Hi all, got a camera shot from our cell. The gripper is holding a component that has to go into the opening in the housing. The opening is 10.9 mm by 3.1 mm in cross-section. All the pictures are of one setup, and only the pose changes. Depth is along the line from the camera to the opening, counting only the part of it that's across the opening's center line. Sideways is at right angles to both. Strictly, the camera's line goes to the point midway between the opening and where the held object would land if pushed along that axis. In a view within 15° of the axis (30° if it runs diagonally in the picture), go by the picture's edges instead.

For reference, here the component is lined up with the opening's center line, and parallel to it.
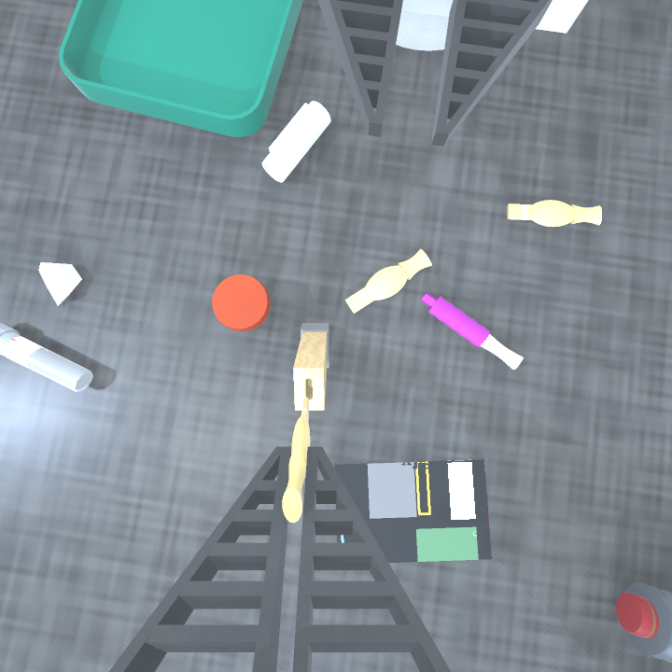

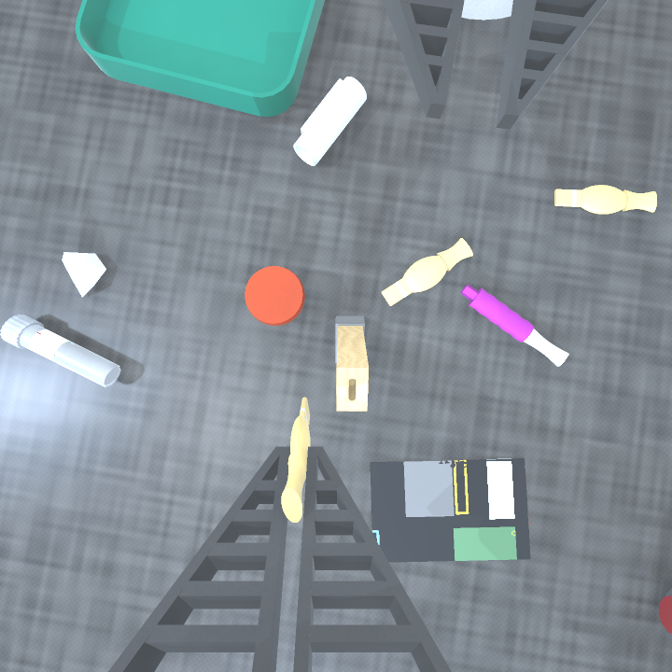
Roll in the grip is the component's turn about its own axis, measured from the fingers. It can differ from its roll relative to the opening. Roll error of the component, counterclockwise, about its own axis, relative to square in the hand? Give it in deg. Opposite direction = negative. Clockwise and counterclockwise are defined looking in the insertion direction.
8

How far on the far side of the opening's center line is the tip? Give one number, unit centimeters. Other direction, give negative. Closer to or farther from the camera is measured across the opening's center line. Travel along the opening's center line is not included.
0.41

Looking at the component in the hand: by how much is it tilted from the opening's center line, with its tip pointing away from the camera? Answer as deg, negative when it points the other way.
3

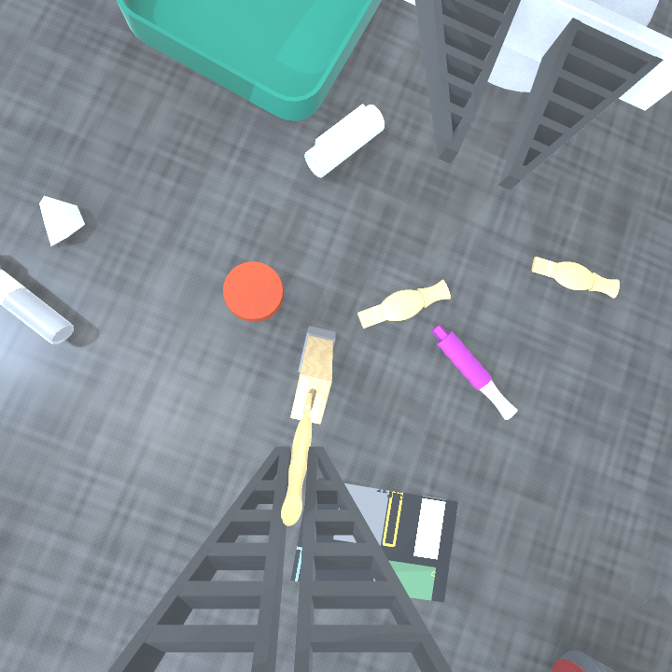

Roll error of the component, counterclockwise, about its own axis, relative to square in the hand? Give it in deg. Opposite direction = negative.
-13

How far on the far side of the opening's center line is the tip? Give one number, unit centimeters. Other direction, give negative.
-0.25

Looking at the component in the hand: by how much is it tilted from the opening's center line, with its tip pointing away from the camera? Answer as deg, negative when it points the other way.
-4

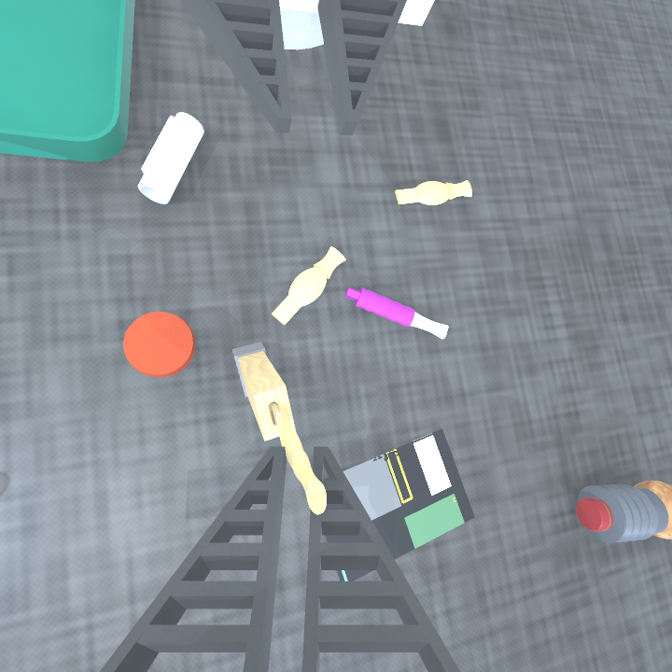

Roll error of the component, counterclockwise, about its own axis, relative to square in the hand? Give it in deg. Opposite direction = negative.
10

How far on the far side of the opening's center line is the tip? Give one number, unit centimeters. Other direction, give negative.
-0.02

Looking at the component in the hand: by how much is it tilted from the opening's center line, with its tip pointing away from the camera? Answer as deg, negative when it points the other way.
0

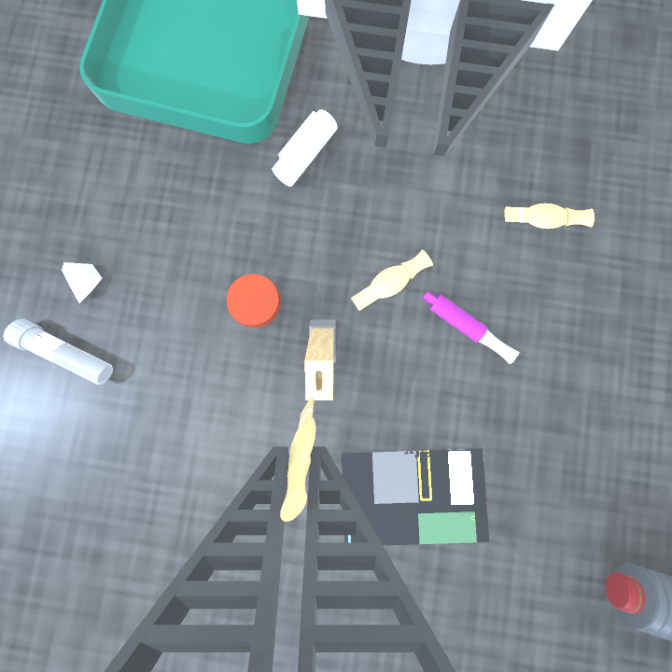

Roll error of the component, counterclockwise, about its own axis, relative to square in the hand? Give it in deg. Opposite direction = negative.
-28

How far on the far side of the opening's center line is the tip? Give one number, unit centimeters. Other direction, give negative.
-0.19

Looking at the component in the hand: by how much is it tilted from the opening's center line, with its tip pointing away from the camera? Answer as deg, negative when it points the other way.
0

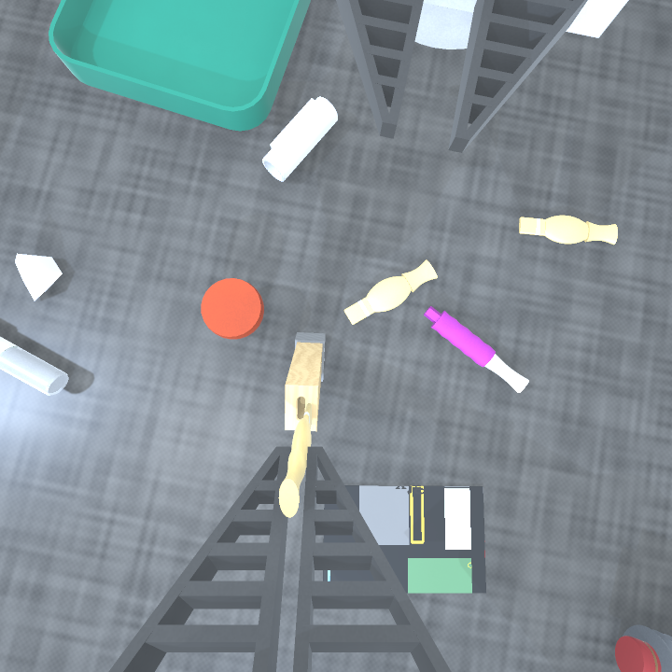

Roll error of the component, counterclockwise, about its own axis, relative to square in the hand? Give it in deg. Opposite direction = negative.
0

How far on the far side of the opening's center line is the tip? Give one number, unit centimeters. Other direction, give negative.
0.13

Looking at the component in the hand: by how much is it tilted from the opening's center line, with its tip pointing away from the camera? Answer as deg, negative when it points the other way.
5

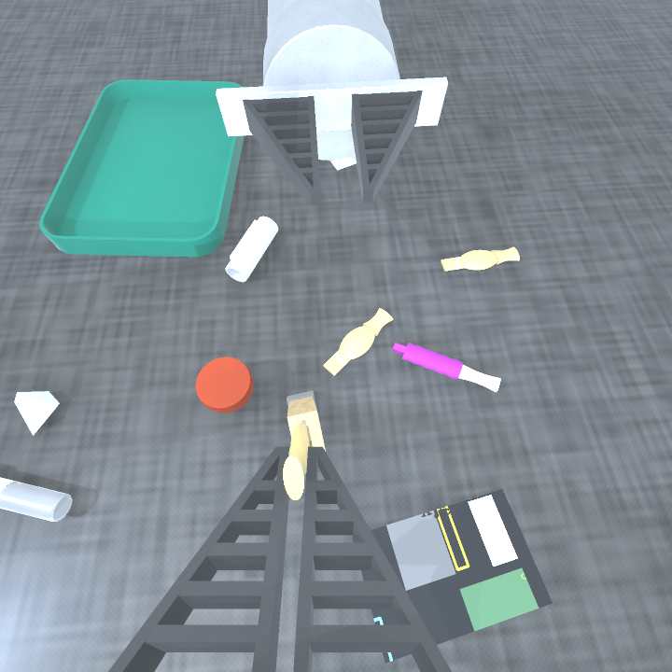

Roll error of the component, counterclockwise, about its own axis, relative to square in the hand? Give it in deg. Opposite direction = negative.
7

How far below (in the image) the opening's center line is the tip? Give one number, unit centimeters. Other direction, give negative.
-0.52

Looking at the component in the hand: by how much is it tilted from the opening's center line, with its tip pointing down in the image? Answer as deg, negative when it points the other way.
-1

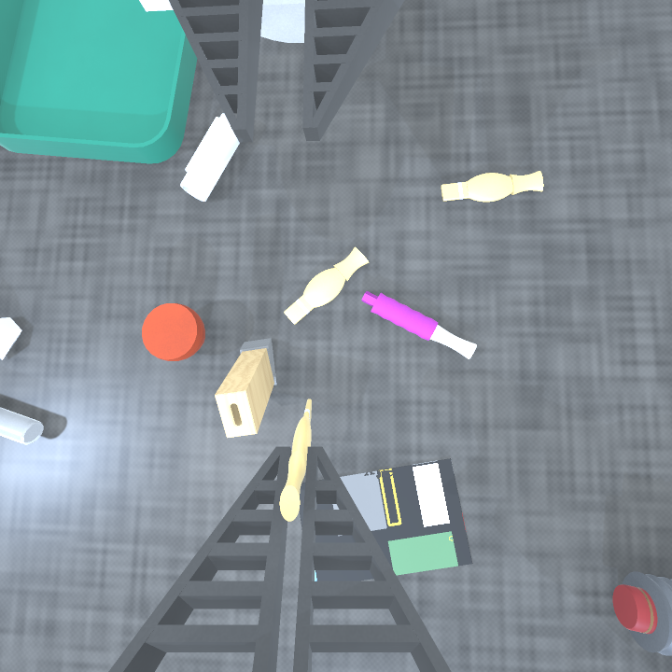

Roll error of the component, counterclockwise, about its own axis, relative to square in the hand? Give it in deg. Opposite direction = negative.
-3

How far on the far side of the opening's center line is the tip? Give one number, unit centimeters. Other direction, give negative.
-1.54

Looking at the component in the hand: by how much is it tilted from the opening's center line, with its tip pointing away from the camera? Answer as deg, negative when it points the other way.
1
